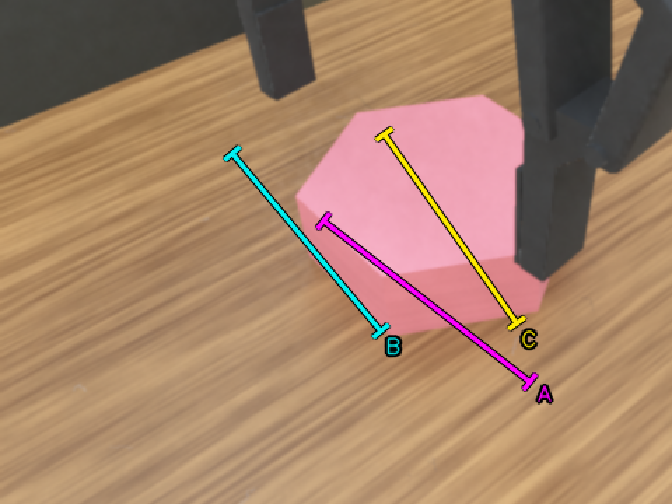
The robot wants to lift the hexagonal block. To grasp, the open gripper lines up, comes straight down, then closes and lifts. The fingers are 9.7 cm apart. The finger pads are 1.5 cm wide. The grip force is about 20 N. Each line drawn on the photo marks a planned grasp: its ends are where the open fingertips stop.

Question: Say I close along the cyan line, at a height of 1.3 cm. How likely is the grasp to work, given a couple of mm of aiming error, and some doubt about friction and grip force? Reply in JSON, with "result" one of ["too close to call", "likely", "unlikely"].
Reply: {"result": "unlikely"}
